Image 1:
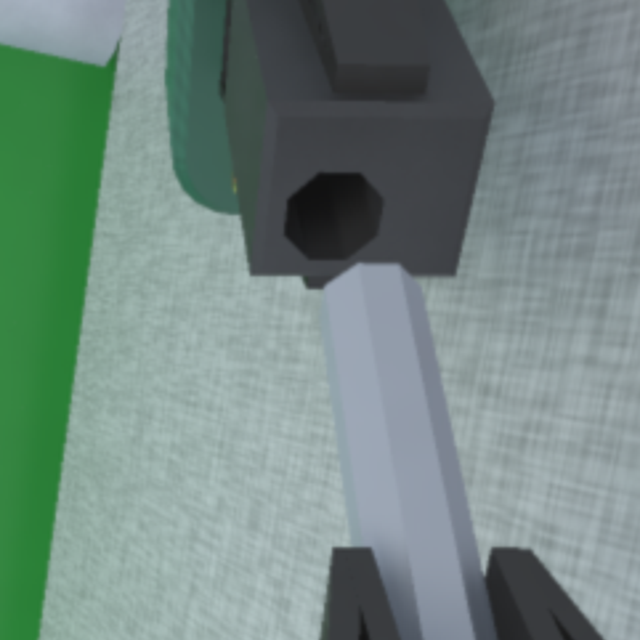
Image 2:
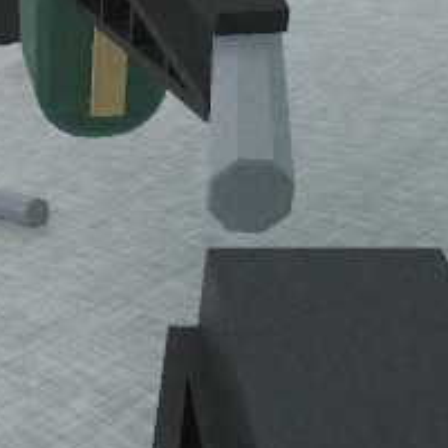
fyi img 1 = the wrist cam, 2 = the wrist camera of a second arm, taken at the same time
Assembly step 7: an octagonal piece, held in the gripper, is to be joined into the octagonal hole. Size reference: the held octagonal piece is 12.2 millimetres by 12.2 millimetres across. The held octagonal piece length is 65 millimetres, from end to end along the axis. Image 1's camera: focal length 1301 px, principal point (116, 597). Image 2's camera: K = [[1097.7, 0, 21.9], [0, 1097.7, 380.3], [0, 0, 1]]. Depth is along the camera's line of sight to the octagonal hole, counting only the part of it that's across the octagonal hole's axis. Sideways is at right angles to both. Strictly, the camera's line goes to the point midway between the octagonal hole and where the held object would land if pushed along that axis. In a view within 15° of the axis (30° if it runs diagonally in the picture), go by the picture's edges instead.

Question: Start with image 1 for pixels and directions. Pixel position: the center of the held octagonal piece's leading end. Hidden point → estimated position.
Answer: (369, 298)
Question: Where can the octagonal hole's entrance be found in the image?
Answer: (333, 217)
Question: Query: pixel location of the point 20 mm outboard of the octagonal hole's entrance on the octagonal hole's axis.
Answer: (352, 291)
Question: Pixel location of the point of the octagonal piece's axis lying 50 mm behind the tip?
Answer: (425, 618)
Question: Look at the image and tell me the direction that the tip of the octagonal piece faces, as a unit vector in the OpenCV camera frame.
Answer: [0.00, -0.80, 0.59]
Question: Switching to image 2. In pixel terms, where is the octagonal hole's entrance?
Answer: (329, 317)
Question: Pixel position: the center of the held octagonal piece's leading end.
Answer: (250, 198)
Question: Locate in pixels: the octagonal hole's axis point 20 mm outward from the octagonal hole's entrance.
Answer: (298, 234)
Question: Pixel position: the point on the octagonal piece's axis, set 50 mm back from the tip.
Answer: (247, 62)
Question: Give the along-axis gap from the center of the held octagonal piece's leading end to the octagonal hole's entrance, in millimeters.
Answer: 30.0 mm
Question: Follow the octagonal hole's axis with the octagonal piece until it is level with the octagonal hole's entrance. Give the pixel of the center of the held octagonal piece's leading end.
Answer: (289, 317)
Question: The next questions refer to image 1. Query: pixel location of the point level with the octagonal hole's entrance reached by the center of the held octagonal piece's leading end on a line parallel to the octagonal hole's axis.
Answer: (338, 184)
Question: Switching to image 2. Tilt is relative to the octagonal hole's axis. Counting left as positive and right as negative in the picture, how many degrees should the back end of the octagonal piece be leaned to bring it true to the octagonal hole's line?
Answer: 8°
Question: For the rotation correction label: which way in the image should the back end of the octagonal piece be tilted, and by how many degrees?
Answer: Left, 8°
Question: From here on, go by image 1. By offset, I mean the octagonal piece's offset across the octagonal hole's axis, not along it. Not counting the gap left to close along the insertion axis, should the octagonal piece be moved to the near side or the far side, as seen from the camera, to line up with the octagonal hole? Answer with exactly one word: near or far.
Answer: far
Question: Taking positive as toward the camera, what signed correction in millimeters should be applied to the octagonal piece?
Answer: -4.7 mm
